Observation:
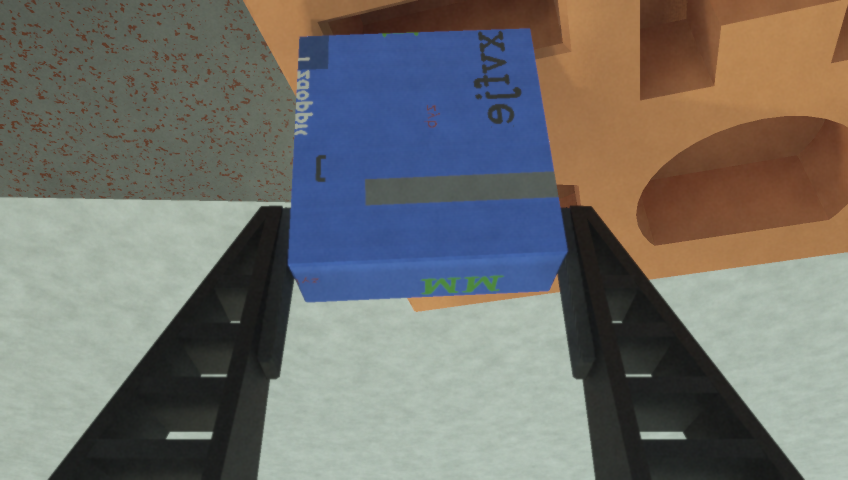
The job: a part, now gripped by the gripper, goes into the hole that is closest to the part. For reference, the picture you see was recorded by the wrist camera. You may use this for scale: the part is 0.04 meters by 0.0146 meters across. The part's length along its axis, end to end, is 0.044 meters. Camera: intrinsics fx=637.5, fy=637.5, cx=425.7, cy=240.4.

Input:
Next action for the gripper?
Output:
Swing the part's tail end 3° left and 10° to the near side, pivoting on its leading end. Twist it 15° counterclockwise, as seen from its tail end. Move the part 0.59 cm right and 0.20 cm to the near side. Then slide it straight in.
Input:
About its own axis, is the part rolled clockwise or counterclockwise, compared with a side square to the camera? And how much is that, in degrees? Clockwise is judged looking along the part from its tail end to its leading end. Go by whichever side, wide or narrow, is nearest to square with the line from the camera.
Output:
2° clockwise
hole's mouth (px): (447, 37)
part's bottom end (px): (415, 60)
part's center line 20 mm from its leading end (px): (420, 150)
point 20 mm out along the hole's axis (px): (449, 110)
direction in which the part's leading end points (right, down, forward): [-0.05, -0.89, 0.45]
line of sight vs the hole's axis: 35°
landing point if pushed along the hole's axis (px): (415, 46)
